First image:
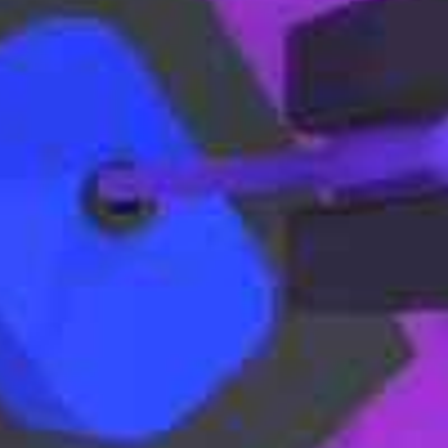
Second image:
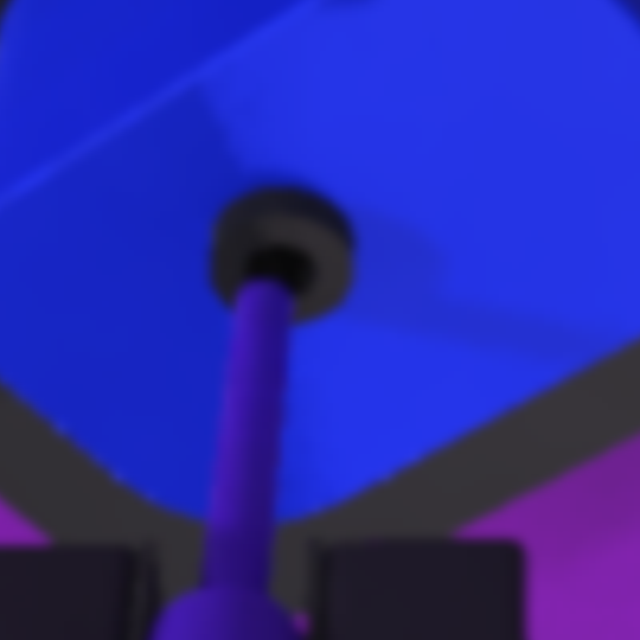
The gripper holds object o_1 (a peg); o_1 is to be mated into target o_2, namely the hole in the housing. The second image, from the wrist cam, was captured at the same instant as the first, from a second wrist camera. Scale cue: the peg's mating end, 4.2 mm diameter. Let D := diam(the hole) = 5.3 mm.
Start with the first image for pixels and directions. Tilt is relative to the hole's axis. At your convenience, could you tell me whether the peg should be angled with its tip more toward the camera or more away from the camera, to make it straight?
Away
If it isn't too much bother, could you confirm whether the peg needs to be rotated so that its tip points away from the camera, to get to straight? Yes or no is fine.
Yes
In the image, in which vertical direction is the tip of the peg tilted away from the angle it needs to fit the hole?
Up
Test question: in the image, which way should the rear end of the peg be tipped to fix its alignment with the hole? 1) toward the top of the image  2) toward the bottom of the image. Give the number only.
1
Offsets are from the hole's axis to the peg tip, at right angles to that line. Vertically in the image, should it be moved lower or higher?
Lower
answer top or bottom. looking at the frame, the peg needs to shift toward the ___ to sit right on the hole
bottom
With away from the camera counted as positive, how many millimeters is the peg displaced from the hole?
-2.3 mm
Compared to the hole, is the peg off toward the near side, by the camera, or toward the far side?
Toward the near side, 2.3 mm.
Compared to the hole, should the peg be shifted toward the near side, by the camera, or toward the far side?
Toward the far side, 2.3 mm.
